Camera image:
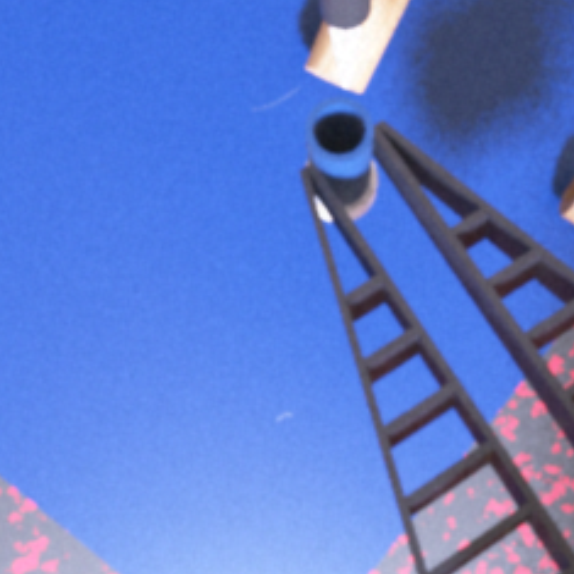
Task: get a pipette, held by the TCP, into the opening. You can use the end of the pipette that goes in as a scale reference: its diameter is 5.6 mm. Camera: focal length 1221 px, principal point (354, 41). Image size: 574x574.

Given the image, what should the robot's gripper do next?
It's lined up and straight, so slide it straight in.
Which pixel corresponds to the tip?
(346, 84)
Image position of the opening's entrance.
(339, 129)
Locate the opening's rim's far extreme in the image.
(339, 104)
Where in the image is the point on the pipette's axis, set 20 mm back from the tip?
(345, 42)
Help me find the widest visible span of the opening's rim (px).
53 px
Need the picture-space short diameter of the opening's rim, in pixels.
50 px
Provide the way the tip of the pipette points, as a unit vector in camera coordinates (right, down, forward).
[0.00, 0.36, 0.93]
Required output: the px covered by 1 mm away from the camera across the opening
5.0
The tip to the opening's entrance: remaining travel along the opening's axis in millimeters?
25.6 mm
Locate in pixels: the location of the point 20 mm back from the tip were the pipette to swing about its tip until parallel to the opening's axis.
(345, 41)
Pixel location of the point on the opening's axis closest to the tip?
(338, 84)
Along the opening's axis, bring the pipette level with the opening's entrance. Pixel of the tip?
(346, 129)
